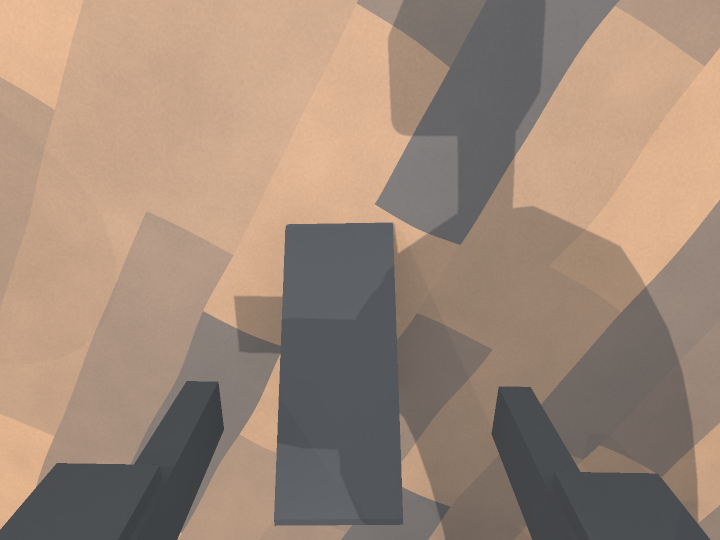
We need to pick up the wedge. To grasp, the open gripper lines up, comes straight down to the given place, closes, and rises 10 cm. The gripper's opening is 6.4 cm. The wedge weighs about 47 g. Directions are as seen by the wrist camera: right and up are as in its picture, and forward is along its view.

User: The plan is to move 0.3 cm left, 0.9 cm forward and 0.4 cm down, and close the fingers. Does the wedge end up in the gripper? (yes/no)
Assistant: yes

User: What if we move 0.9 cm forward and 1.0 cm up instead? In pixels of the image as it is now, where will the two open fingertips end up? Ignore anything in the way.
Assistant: (233, 354) and (482, 358)
